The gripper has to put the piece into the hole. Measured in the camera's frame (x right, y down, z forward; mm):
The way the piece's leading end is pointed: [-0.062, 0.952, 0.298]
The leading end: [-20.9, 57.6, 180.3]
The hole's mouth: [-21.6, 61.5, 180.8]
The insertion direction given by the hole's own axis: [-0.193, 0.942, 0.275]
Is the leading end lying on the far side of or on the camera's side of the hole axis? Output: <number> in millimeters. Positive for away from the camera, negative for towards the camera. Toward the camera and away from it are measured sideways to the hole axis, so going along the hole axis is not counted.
1

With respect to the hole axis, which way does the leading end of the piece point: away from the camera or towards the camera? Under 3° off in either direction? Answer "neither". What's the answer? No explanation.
neither

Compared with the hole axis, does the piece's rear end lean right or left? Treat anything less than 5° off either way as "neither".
Left
